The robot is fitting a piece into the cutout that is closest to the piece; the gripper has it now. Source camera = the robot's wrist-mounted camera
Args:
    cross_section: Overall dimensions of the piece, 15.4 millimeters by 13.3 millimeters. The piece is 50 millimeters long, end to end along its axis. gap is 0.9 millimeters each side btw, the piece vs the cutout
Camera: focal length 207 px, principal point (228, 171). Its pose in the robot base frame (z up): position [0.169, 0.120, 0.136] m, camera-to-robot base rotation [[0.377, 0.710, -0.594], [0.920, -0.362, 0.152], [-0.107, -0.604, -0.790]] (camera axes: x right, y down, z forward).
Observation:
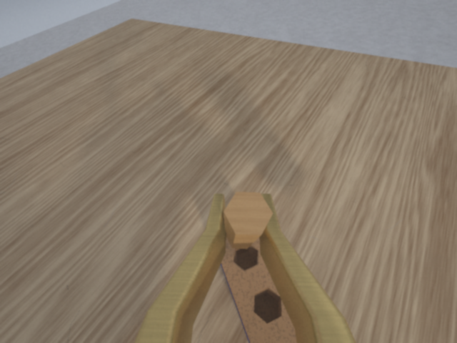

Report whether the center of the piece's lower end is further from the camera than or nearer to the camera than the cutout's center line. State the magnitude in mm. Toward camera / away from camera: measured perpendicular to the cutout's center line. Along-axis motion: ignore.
further, 2.1 mm

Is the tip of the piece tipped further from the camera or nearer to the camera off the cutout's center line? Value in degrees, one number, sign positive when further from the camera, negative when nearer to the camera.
13

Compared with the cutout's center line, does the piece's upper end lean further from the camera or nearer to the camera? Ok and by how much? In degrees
nearer, 13°

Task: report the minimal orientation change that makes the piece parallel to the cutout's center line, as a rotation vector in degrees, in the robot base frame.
[1, -14, 0]

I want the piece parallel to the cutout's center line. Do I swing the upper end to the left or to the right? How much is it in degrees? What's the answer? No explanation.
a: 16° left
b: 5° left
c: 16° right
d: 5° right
b

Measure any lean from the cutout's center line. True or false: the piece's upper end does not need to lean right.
true

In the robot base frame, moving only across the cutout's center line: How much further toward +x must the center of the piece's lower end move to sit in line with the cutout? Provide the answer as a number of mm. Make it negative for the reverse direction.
2.5

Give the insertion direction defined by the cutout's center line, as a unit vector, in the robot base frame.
[0.00, 0.00, -1.00]
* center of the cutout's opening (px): (245, 255)
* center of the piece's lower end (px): (239, 235)
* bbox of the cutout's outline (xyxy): [233, 242, 257, 269]
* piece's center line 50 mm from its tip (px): (248, 212)
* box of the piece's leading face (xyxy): [225, 222, 253, 248]
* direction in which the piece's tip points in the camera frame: [-0.01, 0.42, 0.91]
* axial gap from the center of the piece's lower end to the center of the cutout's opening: 31.4 mm
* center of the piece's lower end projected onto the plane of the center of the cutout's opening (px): (242, 252)
